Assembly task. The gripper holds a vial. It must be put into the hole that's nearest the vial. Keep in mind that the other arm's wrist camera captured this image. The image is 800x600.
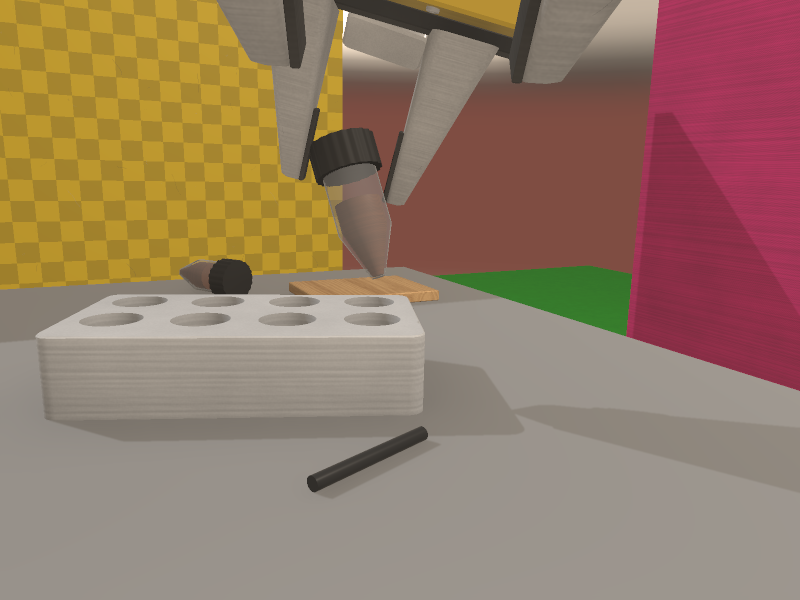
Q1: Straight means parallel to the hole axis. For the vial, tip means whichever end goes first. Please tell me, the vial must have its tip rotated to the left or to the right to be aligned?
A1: To the left.
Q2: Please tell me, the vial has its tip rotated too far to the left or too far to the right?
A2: Too far to the right.
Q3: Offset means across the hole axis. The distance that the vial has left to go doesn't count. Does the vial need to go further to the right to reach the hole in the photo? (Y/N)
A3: N
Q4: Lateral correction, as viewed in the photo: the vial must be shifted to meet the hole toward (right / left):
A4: Left
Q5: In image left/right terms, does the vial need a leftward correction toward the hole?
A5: Yes
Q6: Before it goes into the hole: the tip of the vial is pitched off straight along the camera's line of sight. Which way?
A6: Toward the lens
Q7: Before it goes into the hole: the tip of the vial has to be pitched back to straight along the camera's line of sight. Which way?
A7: Away from the lens
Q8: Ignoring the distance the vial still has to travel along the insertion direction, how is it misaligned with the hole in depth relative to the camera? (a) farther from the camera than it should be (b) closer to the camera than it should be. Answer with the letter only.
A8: a
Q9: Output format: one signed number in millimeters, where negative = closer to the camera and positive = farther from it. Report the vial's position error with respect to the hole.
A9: 3.9
